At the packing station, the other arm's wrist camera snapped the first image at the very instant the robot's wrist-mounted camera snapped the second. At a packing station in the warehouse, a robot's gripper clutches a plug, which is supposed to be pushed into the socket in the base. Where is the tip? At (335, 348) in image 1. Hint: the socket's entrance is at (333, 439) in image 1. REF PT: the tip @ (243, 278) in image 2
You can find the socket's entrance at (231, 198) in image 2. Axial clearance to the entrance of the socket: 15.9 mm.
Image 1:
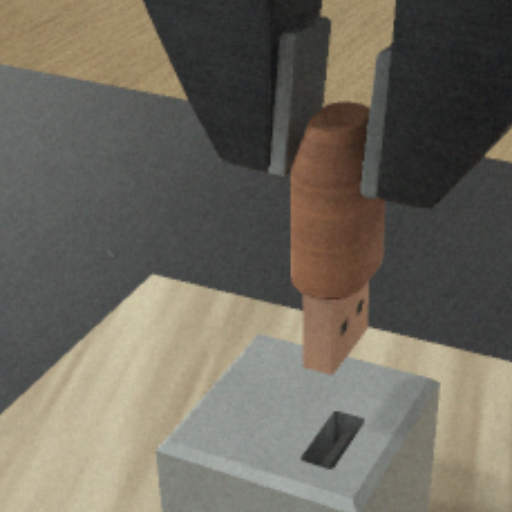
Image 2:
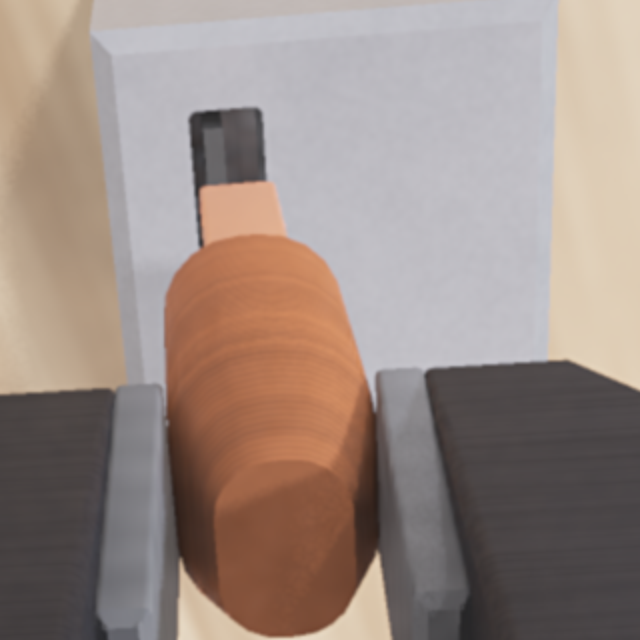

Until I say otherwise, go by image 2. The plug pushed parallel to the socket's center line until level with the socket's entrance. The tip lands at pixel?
(231, 198)
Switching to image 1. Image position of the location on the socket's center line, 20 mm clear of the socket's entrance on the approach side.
(336, 323)
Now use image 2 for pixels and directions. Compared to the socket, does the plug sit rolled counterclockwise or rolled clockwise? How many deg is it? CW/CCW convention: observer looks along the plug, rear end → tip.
0°
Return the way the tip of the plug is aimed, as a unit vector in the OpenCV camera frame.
[-0.04, -0.47, 0.88]
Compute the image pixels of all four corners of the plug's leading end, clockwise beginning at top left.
(199, 185), (274, 179), (285, 365), (213, 370)
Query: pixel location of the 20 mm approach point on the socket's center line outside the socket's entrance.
(247, 302)
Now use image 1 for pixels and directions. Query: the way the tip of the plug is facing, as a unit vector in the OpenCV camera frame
[0.06, 0.80, 0.60]
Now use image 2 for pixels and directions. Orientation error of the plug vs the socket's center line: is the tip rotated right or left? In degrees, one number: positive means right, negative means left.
0
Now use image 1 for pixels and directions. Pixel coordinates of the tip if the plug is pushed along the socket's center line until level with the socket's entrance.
(333, 439)
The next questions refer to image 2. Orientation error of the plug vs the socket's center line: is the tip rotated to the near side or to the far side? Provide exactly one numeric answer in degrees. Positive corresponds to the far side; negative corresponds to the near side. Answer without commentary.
0
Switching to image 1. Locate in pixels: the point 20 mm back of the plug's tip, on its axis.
(338, 217)
